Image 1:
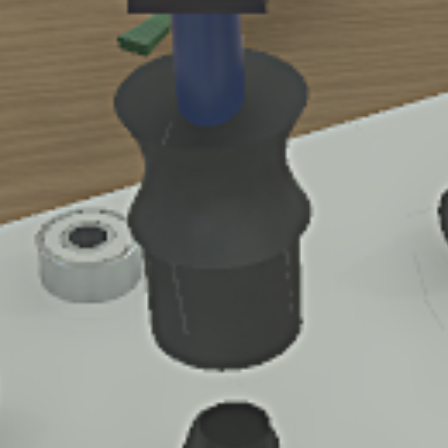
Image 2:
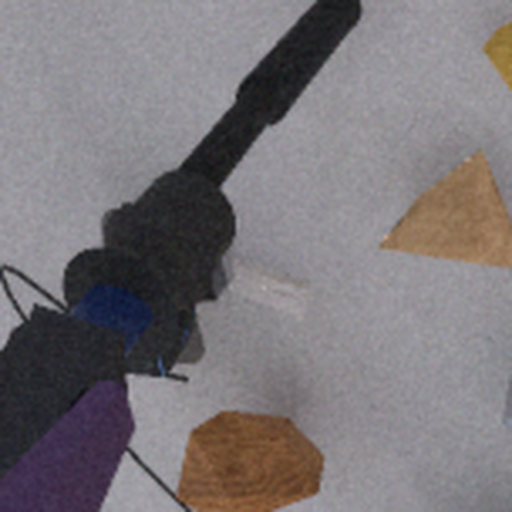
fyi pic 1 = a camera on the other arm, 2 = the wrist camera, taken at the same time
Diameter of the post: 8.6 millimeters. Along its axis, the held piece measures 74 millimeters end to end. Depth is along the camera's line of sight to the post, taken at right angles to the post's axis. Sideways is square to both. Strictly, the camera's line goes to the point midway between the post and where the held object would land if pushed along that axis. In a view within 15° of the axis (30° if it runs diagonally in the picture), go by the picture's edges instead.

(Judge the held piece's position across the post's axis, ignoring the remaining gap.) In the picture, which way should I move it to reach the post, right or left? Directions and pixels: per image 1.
right
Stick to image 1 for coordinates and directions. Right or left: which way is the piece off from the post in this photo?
It's off to the left.
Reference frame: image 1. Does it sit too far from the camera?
Yes.
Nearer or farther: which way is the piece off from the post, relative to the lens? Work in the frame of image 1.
Farther
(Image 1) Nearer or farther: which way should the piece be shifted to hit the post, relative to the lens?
Nearer
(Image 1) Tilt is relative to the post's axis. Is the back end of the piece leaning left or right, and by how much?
Left, 2°
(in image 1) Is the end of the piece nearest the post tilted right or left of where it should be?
right
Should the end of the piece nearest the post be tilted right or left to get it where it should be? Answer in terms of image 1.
left
